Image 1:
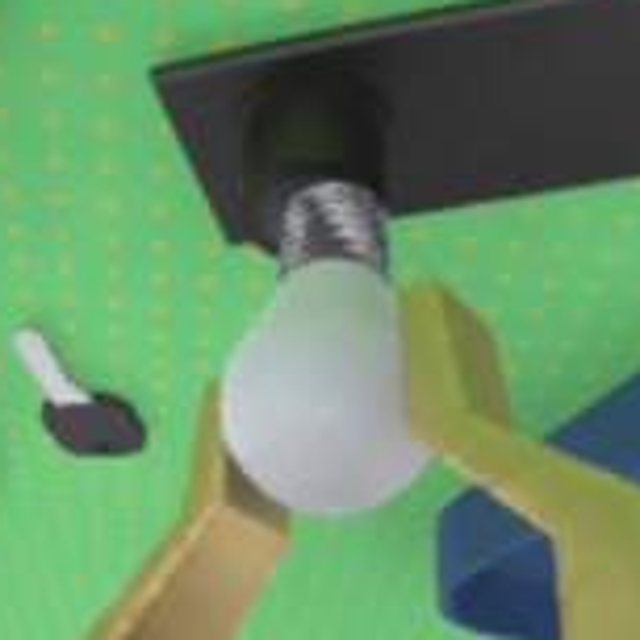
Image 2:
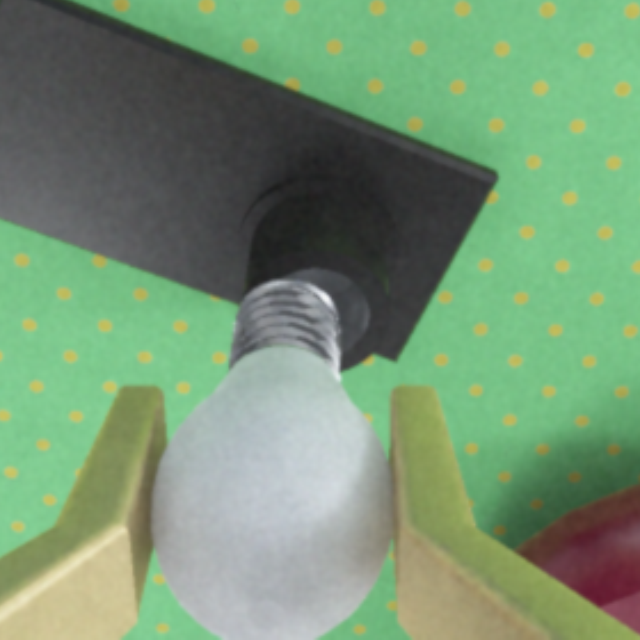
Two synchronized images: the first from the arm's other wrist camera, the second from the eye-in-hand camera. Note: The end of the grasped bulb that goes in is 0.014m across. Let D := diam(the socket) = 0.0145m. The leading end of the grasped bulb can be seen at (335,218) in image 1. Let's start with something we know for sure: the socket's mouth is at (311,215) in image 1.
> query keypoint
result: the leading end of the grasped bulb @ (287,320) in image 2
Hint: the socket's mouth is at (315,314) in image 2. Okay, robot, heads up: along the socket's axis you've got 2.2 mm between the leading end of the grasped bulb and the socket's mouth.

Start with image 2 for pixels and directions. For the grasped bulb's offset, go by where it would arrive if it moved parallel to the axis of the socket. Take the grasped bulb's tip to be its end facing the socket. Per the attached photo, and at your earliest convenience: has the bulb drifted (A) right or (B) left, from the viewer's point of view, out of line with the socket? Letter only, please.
B
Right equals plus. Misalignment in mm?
-3.7 mm
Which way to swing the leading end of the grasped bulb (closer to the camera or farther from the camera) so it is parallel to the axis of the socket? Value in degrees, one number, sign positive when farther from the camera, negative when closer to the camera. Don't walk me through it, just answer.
0
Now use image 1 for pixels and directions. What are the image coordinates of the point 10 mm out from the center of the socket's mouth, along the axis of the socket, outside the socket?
(309,270)
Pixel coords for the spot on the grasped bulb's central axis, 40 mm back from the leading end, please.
(330,484)
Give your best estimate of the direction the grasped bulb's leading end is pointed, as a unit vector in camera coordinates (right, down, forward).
[0.01, -0.72, 0.69]
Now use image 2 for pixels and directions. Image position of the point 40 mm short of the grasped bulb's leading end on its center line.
(267,595)
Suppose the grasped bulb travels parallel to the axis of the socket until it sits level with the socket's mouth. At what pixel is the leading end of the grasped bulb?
(288,310)
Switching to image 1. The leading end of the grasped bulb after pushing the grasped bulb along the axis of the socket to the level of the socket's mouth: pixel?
(336,206)
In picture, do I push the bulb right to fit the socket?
No
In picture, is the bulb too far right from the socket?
Yes
